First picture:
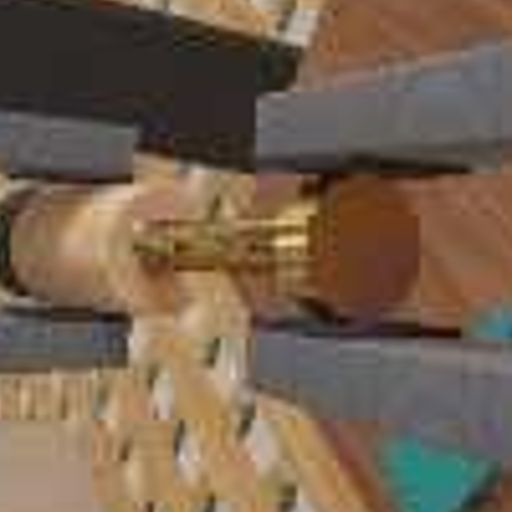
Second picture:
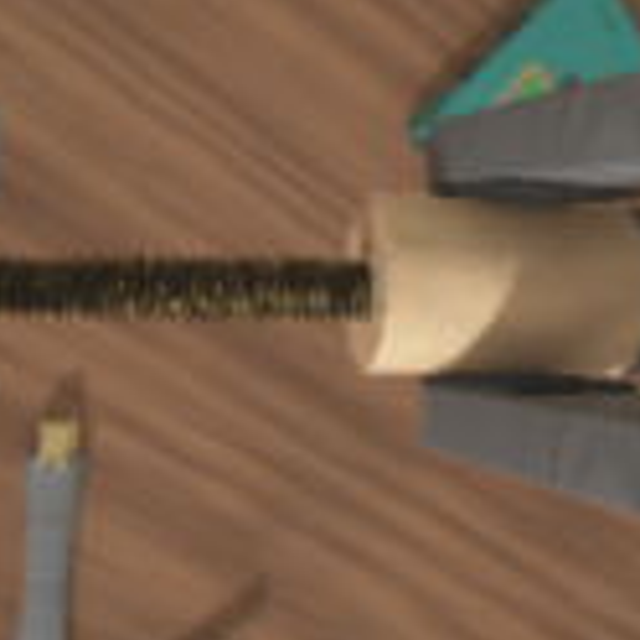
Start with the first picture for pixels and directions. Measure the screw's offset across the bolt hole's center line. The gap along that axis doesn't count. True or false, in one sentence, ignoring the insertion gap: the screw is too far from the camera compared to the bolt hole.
False, it is not too far from the camera.
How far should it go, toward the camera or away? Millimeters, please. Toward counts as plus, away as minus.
-2.9 mm
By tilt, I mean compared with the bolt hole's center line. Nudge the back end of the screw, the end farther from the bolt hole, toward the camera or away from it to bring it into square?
Away from it
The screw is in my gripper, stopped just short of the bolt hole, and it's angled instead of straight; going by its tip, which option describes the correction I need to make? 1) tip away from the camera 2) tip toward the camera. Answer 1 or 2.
2
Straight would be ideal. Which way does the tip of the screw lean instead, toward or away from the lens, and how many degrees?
Away from the lens, 3.0°
